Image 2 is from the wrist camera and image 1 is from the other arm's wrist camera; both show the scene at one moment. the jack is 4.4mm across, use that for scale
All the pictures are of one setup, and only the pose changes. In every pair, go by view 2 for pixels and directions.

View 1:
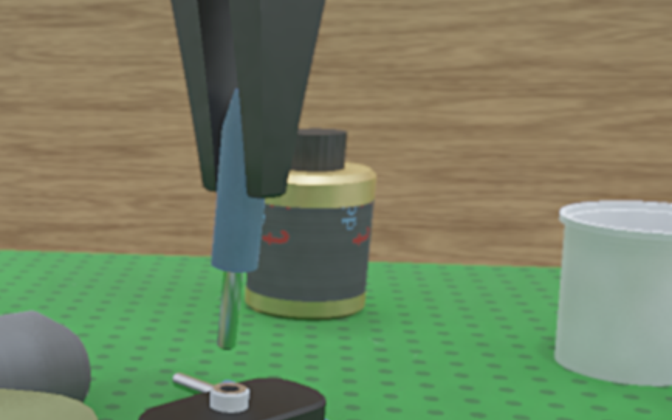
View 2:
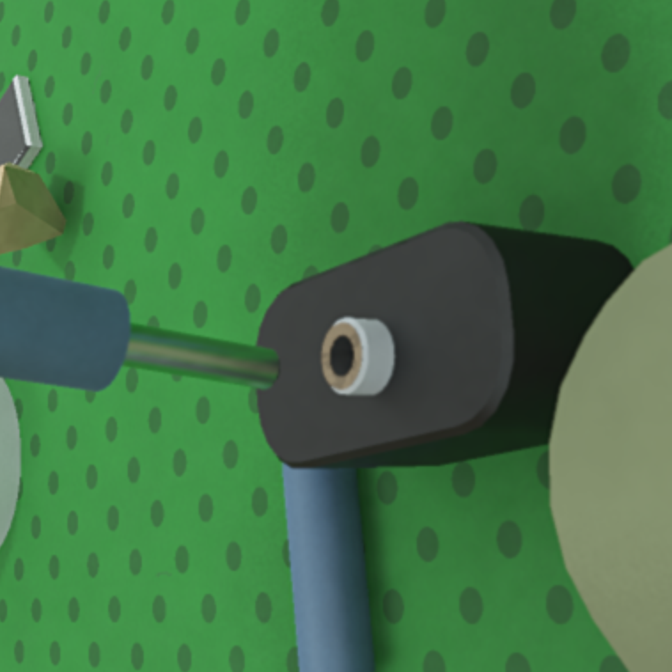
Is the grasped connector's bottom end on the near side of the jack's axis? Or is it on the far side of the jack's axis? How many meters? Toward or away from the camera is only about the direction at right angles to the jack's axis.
0.000 m

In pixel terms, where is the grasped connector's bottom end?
[272, 369]

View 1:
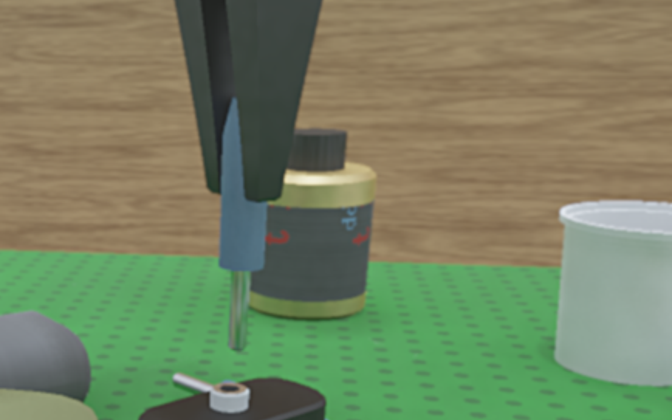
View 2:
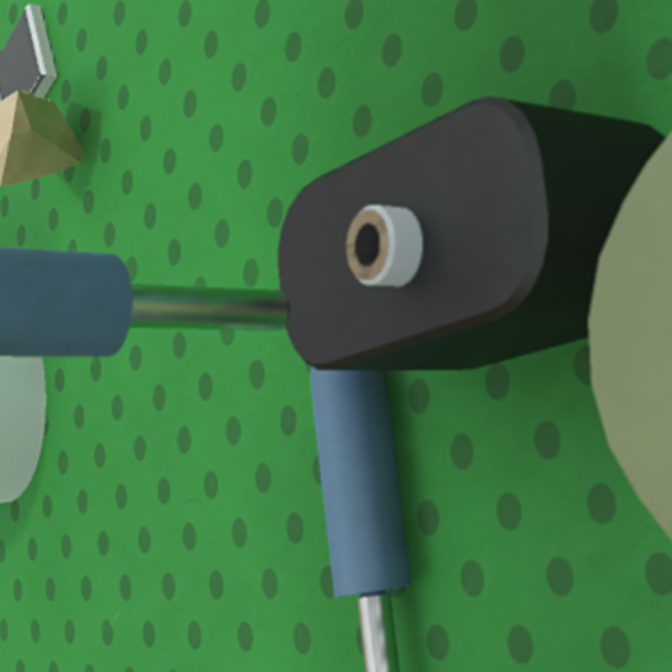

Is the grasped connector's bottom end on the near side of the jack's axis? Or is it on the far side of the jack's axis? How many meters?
Far side, 0.005 m

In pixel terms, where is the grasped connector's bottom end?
[282, 310]

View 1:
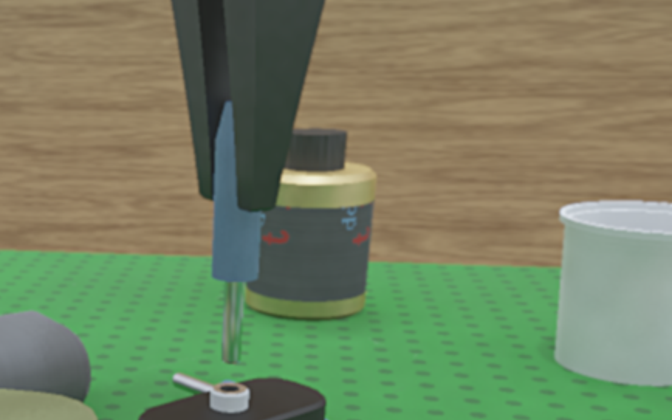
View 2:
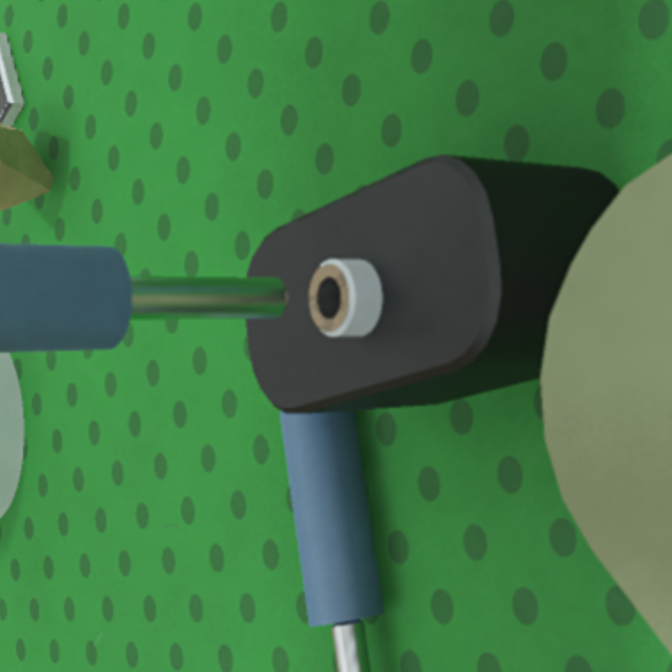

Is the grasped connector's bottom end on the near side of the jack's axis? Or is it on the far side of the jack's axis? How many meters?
0.000 m

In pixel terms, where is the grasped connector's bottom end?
[279, 297]

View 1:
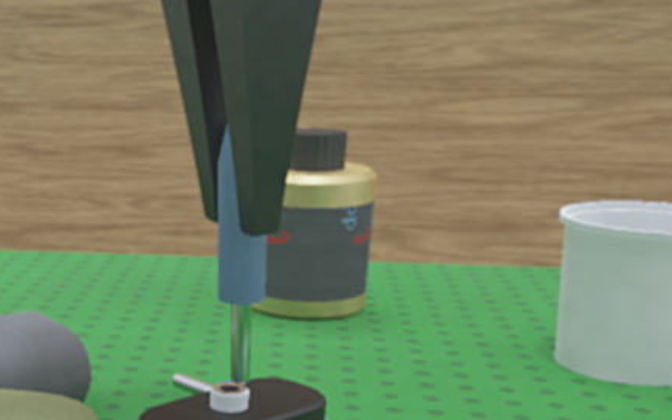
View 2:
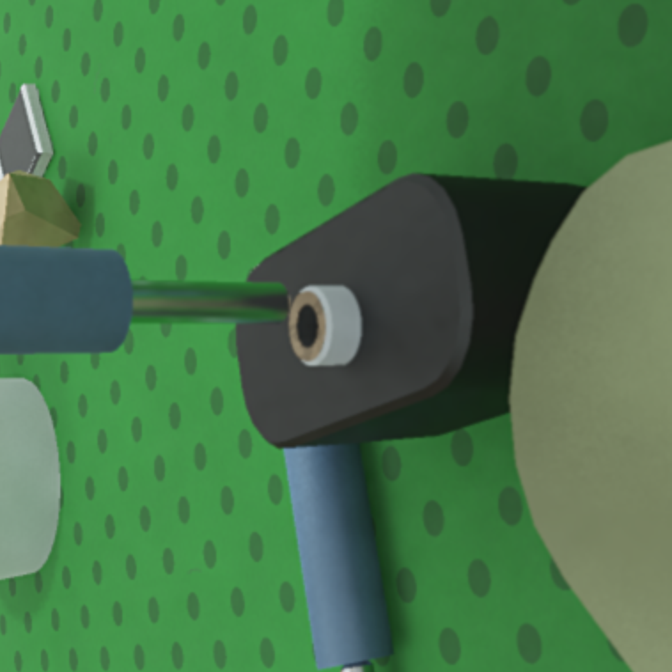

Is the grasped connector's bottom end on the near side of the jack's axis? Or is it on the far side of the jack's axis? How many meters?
Far side, 0.001 m

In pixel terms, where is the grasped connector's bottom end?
[283, 303]

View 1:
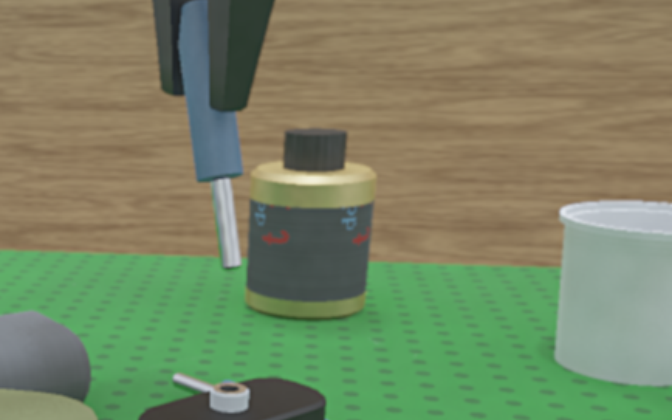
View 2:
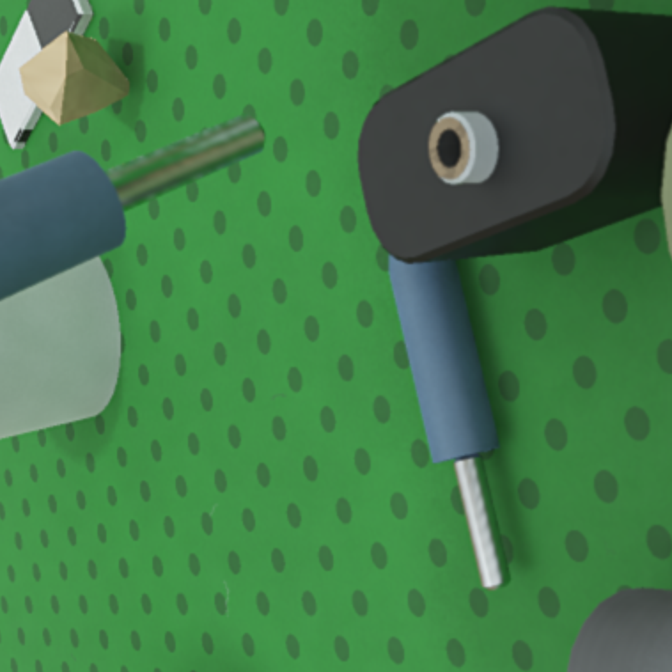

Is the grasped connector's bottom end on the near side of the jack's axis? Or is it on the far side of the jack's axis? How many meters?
Near side, 0.002 m

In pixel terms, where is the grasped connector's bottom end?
[256, 131]

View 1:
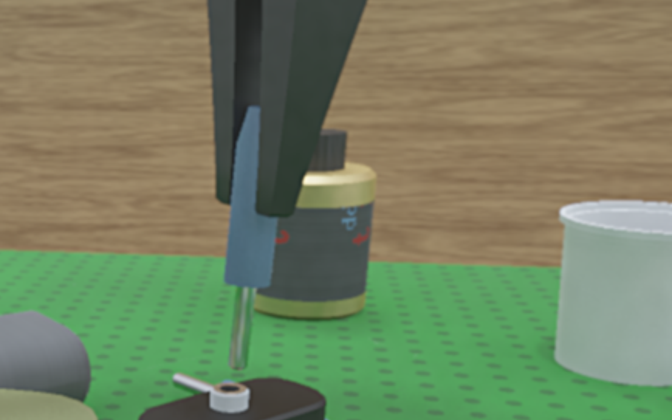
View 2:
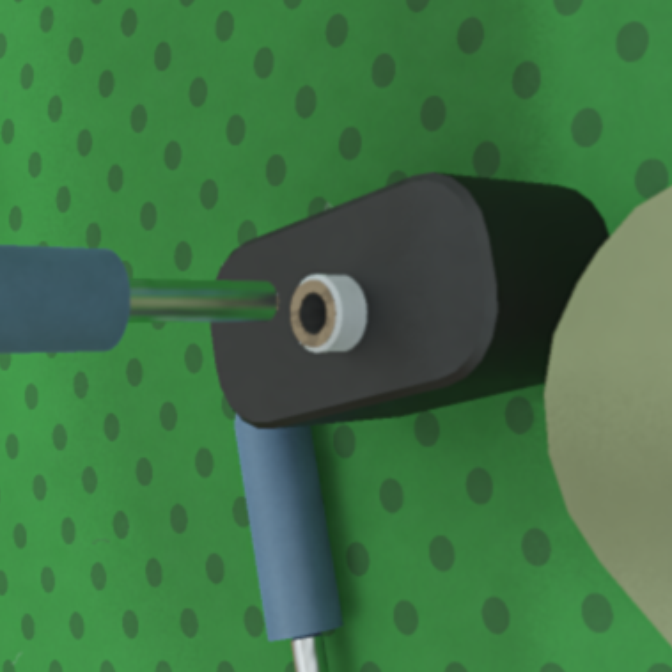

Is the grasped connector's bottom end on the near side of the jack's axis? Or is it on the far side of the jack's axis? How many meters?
Far side, 0.001 m

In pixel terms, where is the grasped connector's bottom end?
[270, 301]
